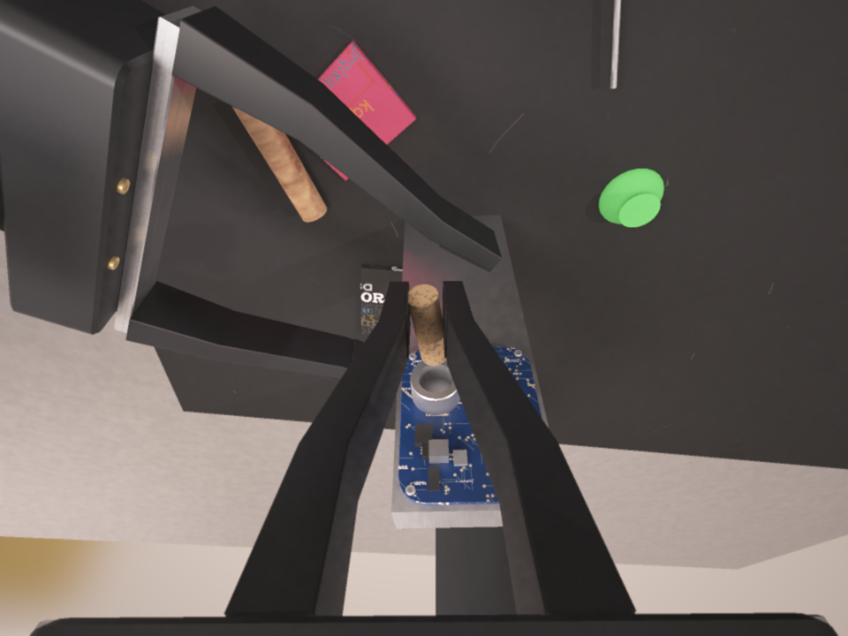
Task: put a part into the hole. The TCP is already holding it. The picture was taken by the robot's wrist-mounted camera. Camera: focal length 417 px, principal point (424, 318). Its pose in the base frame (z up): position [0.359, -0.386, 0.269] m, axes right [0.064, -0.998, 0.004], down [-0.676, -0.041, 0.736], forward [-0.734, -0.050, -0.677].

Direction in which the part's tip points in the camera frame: [0.14, 0.66, 0.74]
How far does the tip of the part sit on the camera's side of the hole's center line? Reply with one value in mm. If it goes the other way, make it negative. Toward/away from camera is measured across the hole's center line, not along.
-6
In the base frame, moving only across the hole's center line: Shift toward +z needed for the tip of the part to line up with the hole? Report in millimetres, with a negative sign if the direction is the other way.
6
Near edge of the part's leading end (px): (435, 365)
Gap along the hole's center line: 11 mm
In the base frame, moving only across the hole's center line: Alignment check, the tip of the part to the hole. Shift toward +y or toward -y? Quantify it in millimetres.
0 mm
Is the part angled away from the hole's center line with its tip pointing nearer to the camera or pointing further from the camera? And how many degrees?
Further, 1°
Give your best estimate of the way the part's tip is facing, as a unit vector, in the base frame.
[-0.98, -0.21, -0.01]
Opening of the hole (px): (435, 377)
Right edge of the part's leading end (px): (448, 352)
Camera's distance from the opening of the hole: 20.0 cm
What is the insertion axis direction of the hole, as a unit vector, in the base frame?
[-0.99, -0.11, 0.00]
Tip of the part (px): (434, 354)
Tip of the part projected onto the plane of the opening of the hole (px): (435, 367)
